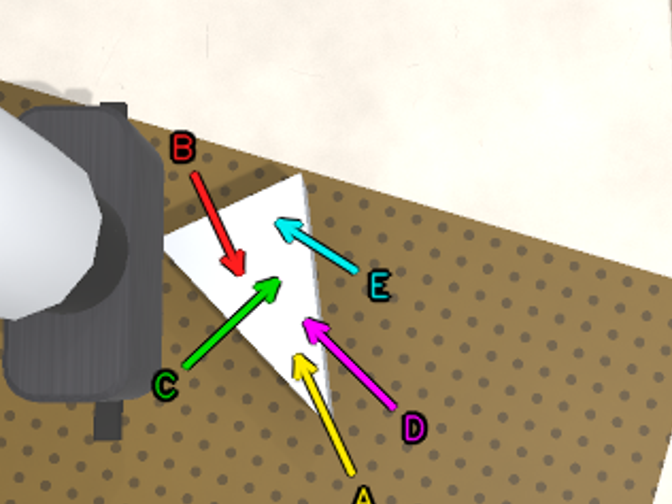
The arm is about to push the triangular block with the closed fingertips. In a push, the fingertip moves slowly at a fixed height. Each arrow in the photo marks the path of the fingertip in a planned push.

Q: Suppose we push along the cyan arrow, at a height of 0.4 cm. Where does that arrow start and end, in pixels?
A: From (354, 270) to (279, 222)

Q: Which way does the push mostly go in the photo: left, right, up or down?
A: left

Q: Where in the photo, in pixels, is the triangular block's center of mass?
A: (266, 283)

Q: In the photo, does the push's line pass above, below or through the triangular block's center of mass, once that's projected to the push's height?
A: Above it

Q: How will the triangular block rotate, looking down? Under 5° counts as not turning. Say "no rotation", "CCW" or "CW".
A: CCW
